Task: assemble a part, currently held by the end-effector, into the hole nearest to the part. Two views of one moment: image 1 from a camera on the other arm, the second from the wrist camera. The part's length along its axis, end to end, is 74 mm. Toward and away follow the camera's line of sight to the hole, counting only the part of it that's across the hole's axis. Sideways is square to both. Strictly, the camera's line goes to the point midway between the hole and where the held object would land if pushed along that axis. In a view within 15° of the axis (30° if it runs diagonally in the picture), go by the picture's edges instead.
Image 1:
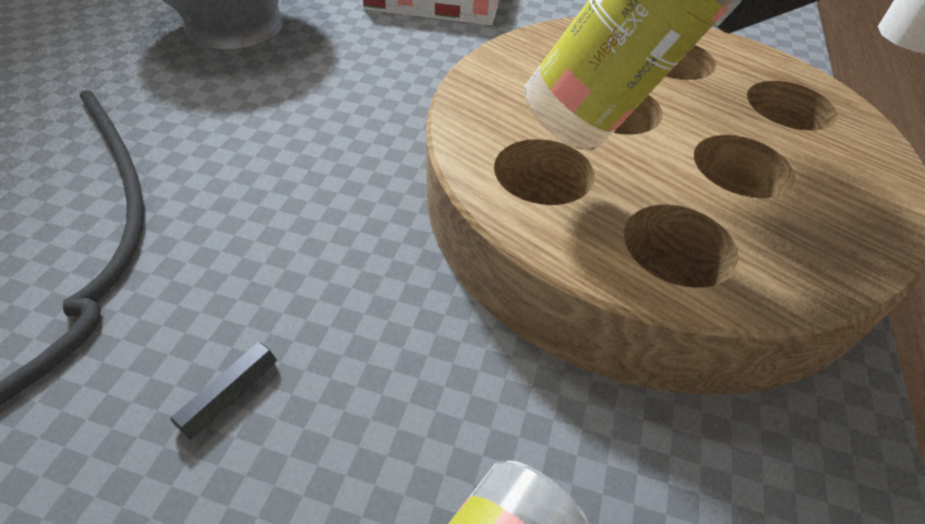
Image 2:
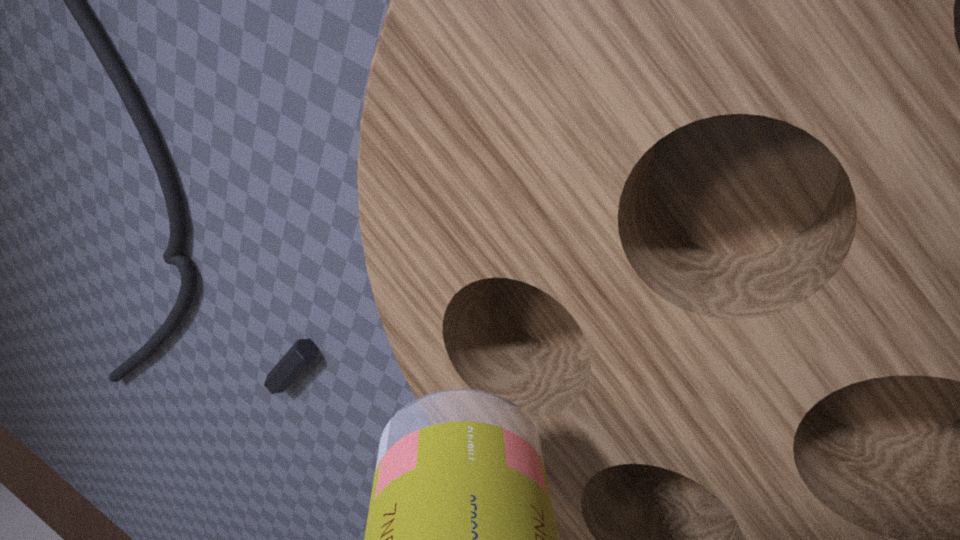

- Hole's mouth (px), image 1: (544,170)
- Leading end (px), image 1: (560,118)
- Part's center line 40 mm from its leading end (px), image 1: (639,23)
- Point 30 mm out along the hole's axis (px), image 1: (556,106)
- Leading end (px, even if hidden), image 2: (460,444)
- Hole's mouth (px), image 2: (512,350)
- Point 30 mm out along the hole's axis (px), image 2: (456,425)
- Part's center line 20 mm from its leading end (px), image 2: (461,526)
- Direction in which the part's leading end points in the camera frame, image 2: [-0.04, -0.46, 0.89]
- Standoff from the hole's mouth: 29.0 mm
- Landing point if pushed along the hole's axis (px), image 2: (512,370)
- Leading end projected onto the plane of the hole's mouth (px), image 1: (547,180)

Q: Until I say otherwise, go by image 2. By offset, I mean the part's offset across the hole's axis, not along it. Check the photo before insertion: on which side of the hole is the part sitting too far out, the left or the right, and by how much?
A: The right, 3.0 mm

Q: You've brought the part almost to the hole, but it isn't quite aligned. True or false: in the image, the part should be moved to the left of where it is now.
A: True

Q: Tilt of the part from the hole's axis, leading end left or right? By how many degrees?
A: Left, 26°

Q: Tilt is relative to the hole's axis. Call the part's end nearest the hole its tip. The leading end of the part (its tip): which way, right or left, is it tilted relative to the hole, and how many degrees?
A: Left, 26°

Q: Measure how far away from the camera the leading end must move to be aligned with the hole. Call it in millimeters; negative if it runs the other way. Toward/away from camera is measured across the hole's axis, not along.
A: -5.5
